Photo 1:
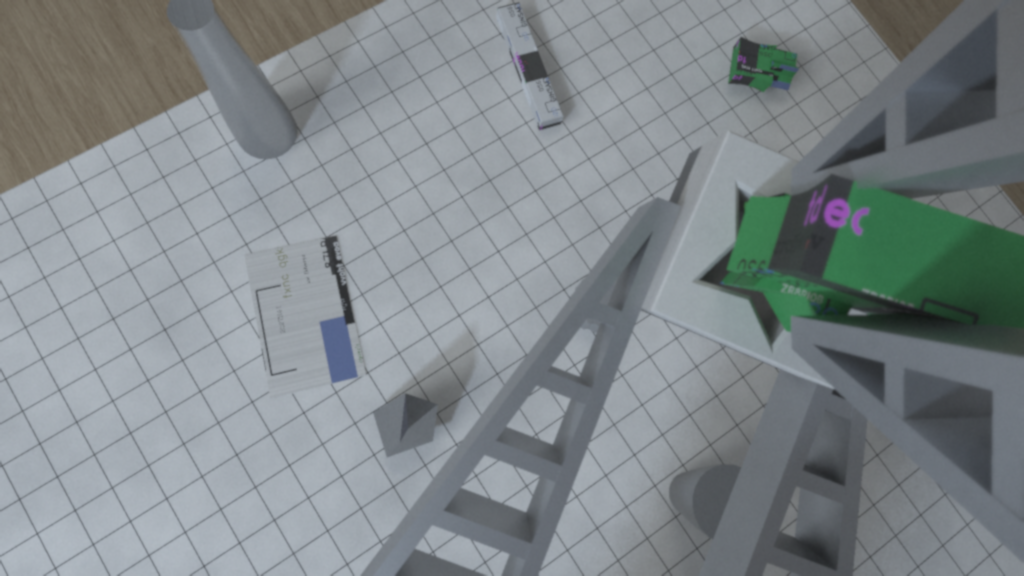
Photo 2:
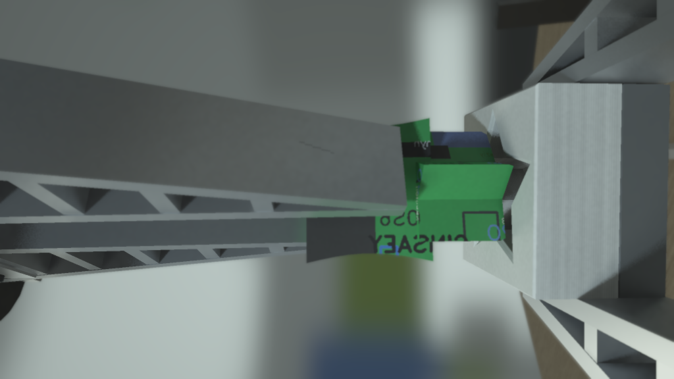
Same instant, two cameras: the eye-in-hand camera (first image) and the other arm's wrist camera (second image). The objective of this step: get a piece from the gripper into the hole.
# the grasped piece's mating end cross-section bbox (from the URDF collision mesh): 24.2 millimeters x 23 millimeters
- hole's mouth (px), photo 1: (782, 260)
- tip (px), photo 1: (783, 260)
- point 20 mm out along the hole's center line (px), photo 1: (842, 259)
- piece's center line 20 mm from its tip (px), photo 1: (843, 259)
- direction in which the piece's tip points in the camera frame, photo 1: [-0.02, -0.04, 1.00]
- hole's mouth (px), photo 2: (491, 189)
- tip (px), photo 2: (488, 190)
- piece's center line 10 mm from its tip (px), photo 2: (442, 190)
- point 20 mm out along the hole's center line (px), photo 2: (398, 189)
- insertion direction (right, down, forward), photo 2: [1.00, 0.00, 0.05]
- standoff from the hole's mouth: 0.7 mm
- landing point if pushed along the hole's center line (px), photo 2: (491, 190)
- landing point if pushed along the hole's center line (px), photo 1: (781, 260)

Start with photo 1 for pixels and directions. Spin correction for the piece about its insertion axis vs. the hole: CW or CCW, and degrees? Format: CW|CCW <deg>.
CW 6

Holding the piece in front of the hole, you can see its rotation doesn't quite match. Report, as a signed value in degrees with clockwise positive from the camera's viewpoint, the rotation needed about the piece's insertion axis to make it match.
+6 degrees

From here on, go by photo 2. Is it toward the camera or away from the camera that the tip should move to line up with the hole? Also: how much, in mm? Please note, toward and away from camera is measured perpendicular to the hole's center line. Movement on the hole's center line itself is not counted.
0.0 mm

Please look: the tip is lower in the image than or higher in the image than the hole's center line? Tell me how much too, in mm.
0.2 mm lower
